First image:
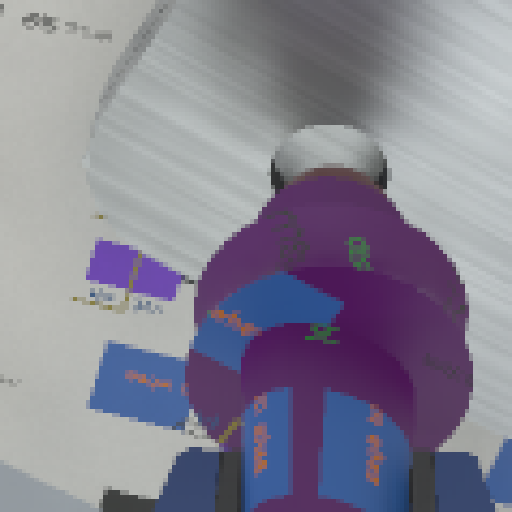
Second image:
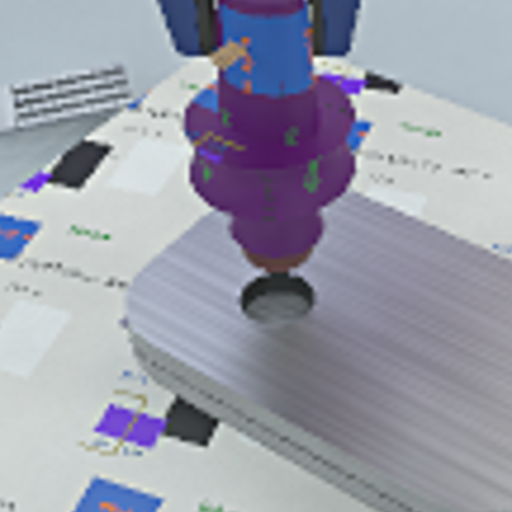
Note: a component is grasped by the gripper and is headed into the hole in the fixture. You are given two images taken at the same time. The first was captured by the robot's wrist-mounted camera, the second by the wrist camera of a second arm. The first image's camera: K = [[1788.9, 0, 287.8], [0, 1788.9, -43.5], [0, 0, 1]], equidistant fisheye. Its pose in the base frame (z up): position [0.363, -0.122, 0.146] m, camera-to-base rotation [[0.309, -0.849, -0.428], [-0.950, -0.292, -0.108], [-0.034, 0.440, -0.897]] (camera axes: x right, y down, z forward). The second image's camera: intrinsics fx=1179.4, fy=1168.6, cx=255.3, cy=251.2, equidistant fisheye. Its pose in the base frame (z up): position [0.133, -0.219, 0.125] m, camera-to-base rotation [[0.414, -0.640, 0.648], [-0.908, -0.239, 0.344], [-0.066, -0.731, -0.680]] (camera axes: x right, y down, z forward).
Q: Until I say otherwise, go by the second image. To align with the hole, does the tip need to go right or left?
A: Left

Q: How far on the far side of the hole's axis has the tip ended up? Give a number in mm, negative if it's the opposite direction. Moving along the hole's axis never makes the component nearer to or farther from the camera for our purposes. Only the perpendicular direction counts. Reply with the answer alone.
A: 1.9

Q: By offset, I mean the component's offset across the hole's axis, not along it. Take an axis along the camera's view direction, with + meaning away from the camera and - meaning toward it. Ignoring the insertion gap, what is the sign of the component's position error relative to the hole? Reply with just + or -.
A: +

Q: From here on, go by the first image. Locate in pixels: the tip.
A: (332, 210)

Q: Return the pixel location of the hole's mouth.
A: (329, 174)

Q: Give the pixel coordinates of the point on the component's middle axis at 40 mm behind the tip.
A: (327, 469)

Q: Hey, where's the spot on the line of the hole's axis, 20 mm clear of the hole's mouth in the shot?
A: (326, 283)

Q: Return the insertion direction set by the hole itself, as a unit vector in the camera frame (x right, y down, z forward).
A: [0.03, -0.44, 0.90]

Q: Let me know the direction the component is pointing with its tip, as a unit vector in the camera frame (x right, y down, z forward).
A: [0.03, -0.44, 0.90]

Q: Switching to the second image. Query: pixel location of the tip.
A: (278, 249)

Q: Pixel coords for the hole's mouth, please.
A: (277, 298)

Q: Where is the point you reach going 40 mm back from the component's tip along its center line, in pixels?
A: (264, 51)

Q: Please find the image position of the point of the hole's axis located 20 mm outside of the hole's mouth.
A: (270, 211)

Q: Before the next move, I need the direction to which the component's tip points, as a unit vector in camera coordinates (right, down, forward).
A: [0.06, 0.73, 0.68]

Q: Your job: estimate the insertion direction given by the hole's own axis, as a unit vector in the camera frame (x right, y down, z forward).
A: [0.07, 0.73, 0.68]

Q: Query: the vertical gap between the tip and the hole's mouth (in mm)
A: 9.8 mm

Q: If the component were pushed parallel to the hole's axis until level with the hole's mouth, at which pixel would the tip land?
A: (281, 290)

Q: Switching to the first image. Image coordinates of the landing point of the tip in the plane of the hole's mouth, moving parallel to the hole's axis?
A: (333, 159)
